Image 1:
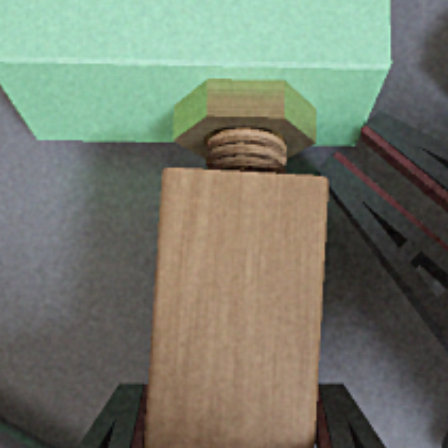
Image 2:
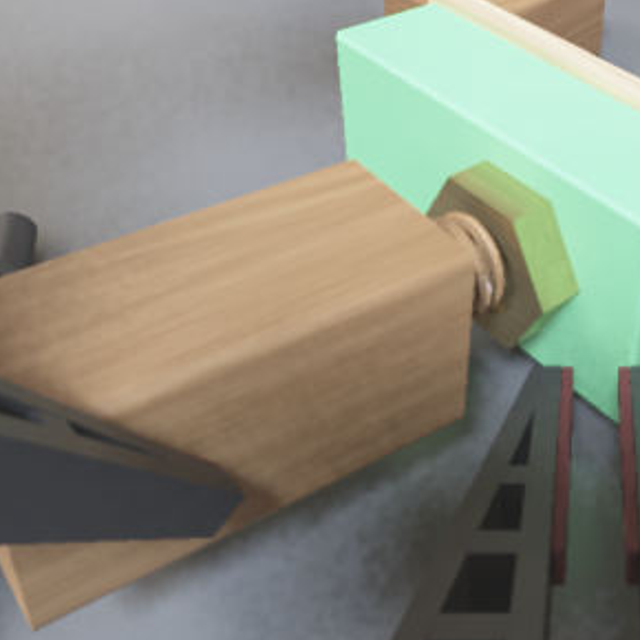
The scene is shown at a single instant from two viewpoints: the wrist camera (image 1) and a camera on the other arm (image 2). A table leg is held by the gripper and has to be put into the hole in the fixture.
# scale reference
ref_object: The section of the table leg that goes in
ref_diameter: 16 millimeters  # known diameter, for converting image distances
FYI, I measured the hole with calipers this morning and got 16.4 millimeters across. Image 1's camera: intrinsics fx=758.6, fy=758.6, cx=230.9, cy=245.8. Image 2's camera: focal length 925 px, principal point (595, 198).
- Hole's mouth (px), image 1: (244, 141)
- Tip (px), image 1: (247, 145)
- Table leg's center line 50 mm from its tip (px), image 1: (231, 404)
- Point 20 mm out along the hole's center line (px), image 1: (242, 239)
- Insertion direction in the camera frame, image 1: [0.02, -0.97, 0.23]
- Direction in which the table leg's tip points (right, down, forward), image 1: [0.06, -0.95, 0.30]
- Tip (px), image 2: (473, 260)
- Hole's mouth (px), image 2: (478, 265)
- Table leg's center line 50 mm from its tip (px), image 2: (123, 405)
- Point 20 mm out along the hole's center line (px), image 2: (366, 324)
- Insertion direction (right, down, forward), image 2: [0.69, -0.37, 0.62]
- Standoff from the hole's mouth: 1.5 mm
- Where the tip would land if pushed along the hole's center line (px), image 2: (481, 256)
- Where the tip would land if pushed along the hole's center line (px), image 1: (247, 138)
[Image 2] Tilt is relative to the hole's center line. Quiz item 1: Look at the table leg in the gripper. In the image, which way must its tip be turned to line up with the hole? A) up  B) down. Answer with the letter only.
A
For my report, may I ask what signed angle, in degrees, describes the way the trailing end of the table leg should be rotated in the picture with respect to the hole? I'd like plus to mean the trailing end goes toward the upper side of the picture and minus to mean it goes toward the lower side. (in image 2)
-5°
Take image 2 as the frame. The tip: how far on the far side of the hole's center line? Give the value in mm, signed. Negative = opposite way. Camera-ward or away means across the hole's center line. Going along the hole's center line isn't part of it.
-1.8
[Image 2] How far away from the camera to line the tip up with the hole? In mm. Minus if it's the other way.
1.8
